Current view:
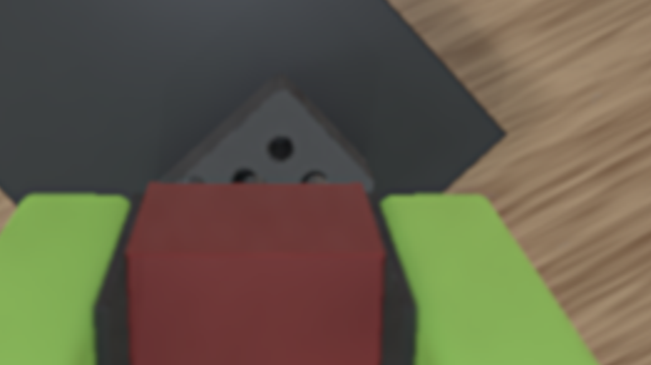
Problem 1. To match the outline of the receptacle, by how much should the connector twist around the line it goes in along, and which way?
Anticlockwise, 42.9°.

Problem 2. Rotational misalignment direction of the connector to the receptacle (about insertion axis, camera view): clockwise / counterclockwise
clockwise

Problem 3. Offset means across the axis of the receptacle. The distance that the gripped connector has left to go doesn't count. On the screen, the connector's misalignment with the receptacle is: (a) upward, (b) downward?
(a) upward

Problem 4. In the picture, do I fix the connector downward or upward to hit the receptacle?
Fix it downward in the picture.

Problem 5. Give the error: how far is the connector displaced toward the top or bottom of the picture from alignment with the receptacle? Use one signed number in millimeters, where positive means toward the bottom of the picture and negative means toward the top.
-7.5 mm

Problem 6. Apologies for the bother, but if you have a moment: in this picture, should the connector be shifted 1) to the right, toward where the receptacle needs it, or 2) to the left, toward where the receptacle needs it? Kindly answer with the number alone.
1
